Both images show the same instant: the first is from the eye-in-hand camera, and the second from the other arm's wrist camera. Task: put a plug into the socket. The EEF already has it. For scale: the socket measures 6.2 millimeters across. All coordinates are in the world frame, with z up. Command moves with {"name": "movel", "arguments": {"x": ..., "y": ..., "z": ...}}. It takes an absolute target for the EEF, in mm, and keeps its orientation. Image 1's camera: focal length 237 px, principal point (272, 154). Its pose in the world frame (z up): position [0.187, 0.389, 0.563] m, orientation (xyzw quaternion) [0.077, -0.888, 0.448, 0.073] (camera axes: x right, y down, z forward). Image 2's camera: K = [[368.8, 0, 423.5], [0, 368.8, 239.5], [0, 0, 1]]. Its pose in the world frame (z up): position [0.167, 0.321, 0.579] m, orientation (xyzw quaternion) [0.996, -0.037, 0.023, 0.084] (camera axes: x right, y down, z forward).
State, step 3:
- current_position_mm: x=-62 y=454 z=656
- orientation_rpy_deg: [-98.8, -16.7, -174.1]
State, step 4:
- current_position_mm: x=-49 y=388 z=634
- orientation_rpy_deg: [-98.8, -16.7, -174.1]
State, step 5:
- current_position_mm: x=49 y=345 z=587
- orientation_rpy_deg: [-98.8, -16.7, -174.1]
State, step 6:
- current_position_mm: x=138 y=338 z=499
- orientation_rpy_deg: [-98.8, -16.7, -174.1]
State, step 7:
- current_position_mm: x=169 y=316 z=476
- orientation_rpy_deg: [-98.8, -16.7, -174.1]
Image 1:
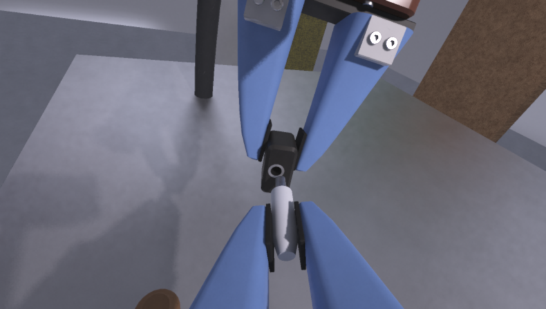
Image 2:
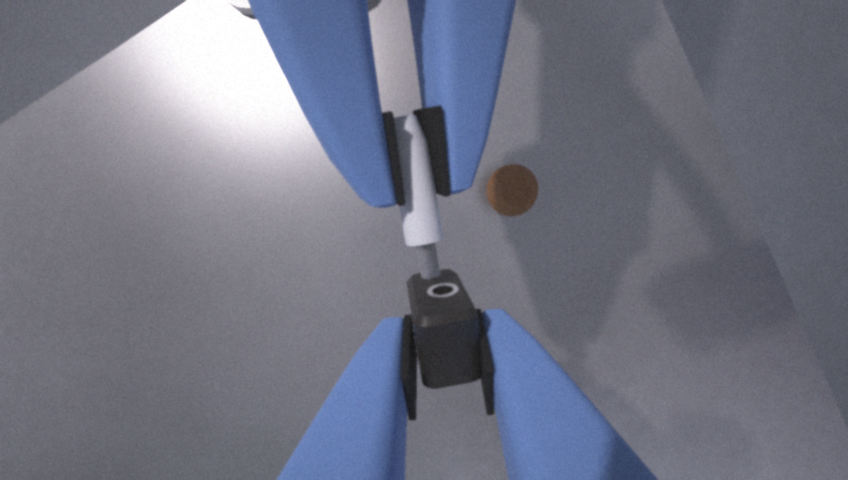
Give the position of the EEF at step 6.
x=138 y=338 z=499
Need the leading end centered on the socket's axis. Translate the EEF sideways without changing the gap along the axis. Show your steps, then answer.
Now at x=169 y=316 z=476
Move by x=3 y=0 z=2
x: 169 + 3 = 172
y: 316 + 0 = 316
z: 476 + 2 = 478
=> {"name": "movel", "arguments": {"x": 172, "y": 316, "z": 478}}
